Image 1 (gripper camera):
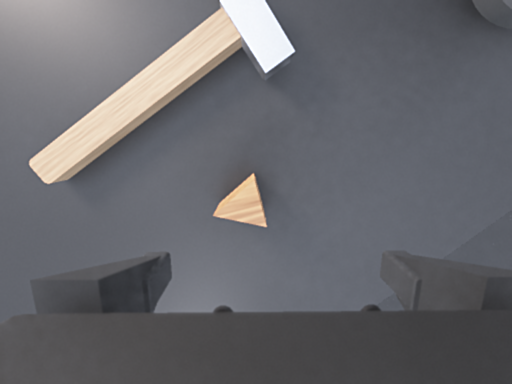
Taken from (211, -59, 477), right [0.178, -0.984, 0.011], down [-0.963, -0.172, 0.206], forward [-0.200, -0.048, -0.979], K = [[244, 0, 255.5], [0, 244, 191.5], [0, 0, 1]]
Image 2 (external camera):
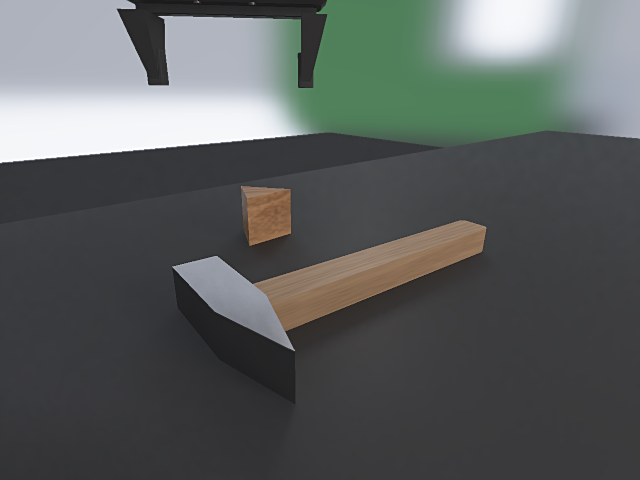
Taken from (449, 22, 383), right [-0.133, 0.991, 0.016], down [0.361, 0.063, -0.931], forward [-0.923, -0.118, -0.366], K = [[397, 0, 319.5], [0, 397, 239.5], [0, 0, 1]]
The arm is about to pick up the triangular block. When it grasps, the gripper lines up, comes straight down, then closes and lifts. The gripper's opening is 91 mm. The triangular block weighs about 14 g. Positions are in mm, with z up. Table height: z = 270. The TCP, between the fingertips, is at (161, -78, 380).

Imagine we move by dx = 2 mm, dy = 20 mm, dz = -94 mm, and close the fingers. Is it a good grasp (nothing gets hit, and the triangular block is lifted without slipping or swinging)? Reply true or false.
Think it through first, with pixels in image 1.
Open fingertips: (185, 200) and (298, 200)
Their height above the table: 16 mm
Way in: clear.
The fingers overlap it by 20 mm from their tips.
Width at the pads: 35 mm
Once gripped, the pads press on it about 15° from head-on.
Weight: about 14 g
Center of mass: (245, 201), 3 mm horizontally from the middle of where it's gripped
The pads can hold that.
Answer: true

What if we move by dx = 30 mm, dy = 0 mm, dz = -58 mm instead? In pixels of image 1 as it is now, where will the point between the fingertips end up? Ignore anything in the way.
(277, 177)

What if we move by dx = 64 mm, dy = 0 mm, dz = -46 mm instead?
(291, 121)

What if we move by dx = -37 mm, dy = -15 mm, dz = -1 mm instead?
(293, 339)
